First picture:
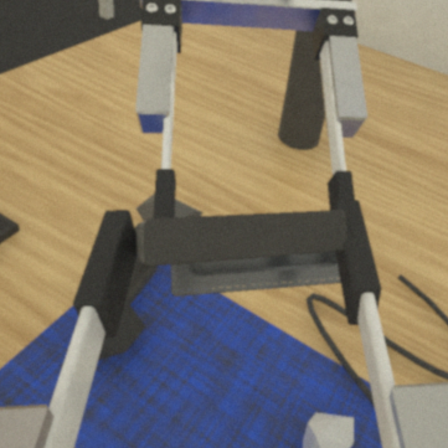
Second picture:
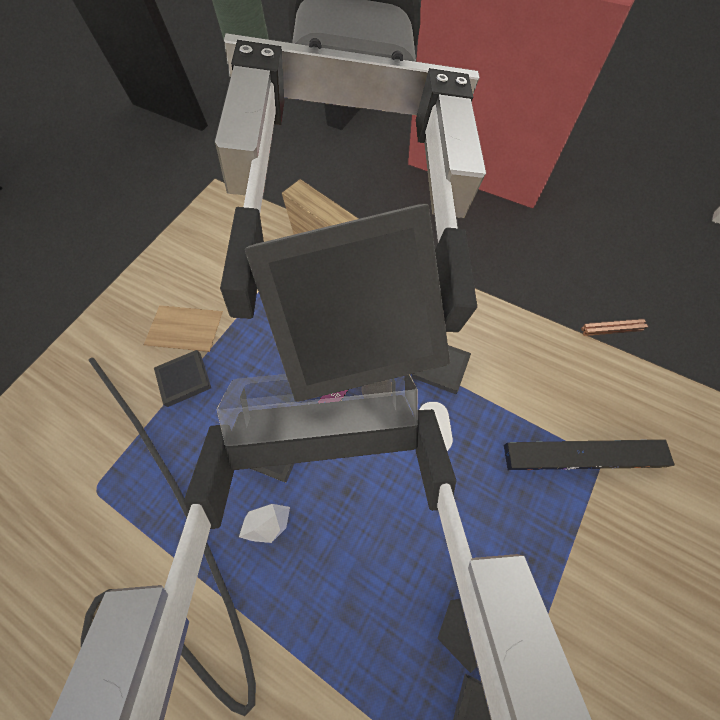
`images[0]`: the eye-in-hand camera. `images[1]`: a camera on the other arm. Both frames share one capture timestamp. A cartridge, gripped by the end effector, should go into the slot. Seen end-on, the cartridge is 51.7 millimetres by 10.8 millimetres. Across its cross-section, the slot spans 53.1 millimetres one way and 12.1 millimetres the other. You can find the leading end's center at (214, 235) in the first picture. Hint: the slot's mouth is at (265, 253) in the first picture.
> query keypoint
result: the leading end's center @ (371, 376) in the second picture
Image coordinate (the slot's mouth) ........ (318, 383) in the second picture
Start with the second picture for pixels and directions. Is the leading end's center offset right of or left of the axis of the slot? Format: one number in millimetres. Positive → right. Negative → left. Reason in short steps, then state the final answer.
Leading end at (371, 376), slot at (318, 383)
Gap along the axis ≈ 4.1 mm
Pushed straight in, it lands at (371, 388)
Its miss has a component of 52.5 px right
Scale that way ≈ 2.91 px/mm
Offset = 52.5 / 2.91 = 18.0 mm
Final answer: +18.0
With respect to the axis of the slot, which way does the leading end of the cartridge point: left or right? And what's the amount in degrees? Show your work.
Leading end at (371, 376)
30 mm back along its center line: (350, 289)
If it were straight, that would be at (365, 286)
The difference has a component of 15.3 px left
At about 3.31 px/mm, that's 15.3 / 3.31 = 4.6 mm
Its rear end leans asin(4.6 / 30) = 9° that way, so its leading end points right
Final answer: 9° right
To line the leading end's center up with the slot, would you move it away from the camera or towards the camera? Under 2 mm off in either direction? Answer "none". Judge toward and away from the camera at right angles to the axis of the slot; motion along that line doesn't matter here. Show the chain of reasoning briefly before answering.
Leading end at (371, 376), slot at (318, 383)
Gap along the axis ≈ 4.1 mm
Pushed straight in, it lands at (371, 388)
Its miss has a component of 9.1 px towards the camera
Scale that way ≈ 1.26 px/mm
Offset = 9.1 / 1.26 = 7.2 mm
Final answer: Away
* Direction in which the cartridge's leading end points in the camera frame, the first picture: [-0.33, 0.18, 0.93]
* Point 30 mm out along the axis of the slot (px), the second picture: (308, 299)
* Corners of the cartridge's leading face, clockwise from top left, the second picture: (296, 388), (441, 352), (451, 364), (294, 403)
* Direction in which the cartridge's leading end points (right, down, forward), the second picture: [0.22, 0.90, 0.39]
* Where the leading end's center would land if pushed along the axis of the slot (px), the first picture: (213, 234)
